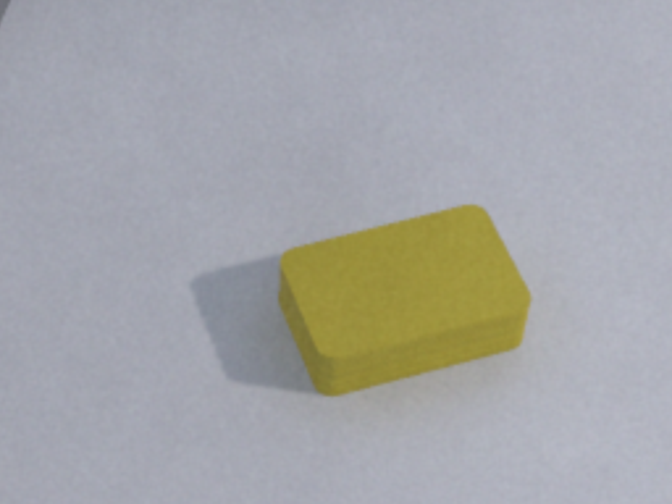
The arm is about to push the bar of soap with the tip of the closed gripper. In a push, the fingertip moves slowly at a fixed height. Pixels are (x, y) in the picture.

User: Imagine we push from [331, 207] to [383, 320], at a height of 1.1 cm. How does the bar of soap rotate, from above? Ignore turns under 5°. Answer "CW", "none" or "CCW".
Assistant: CCW
